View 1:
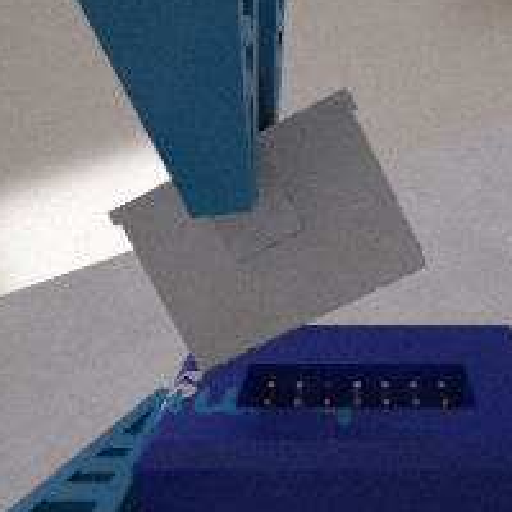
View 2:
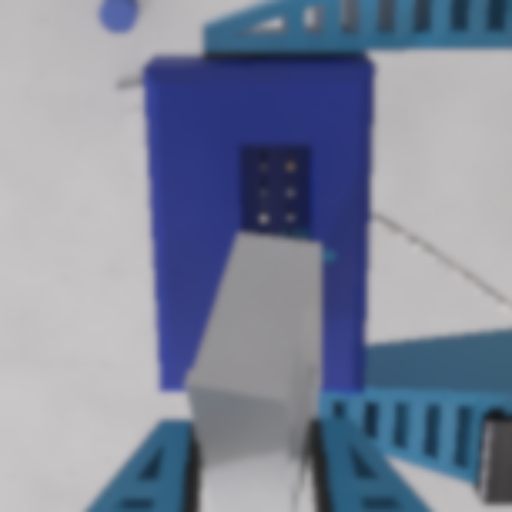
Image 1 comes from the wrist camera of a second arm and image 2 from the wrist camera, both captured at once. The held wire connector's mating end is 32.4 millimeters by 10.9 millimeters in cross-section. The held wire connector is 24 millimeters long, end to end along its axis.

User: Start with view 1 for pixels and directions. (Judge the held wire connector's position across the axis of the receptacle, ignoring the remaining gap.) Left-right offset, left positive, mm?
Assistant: 5.4 mm

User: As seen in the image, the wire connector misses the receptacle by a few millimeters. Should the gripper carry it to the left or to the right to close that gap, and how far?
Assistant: To the right, 5.4 mm

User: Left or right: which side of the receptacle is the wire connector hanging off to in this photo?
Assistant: left

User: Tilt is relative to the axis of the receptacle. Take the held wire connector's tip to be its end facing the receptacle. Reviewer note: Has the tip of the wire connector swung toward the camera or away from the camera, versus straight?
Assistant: The tip has swung 15° toward the camera.

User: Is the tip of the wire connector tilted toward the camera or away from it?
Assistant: toward

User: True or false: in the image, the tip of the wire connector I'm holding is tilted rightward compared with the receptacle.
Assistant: True
